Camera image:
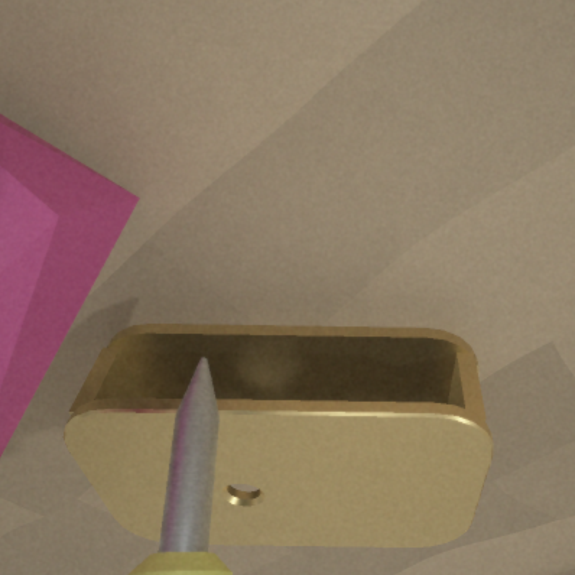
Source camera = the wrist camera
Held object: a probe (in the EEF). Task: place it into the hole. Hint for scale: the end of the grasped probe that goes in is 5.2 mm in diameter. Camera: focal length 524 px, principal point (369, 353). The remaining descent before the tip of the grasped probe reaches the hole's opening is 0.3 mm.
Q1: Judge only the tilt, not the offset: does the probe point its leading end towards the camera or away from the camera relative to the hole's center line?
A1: Towards
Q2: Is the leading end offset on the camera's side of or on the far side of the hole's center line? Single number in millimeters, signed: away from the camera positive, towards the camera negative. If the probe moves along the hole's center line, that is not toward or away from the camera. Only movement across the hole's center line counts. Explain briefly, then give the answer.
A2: Leading end at (204, 358), hole at (243, 495)
Gap along the axis ≈ 0.3 mm
Pushed straight in, it lands at (204, 357)
Its miss has a component of 124.9 px towards the camera
Scale that way ≈ 3.78 px/mm
Offset = 124.9 / 3.78 = 33.0 mm
Answer: -33.0
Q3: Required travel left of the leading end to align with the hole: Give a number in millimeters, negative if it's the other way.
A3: -10.4
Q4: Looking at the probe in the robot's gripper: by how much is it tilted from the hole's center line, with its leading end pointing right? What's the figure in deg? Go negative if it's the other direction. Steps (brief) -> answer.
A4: Leading end at (204, 358)
20 mm back along its center line: (187, 518)
If it were straight, that would be at (158, 496)
The difference has a component of 29.8 px right
At about 9.62 px/mm, that's 29.8 / 9.62 = 3.1 mm
Its back end leans asin(3.1 / 20) = 9° that way, so its leading end points left
Answer: -9
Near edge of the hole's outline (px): (245, 486)
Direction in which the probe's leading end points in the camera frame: [-0.04, -0.90, 0.43]
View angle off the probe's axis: 66°
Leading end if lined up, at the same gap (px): (242, 496)
